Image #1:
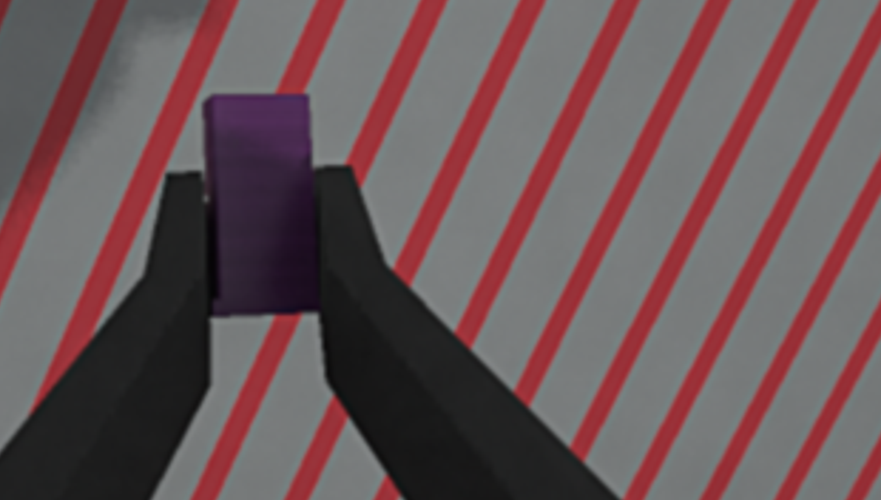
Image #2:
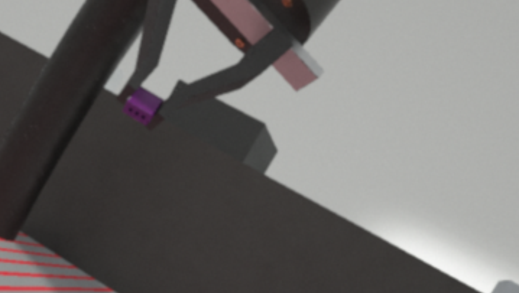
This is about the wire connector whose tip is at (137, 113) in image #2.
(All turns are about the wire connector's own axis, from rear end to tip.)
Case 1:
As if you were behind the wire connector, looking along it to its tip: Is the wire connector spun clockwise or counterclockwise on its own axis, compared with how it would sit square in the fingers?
clockwise
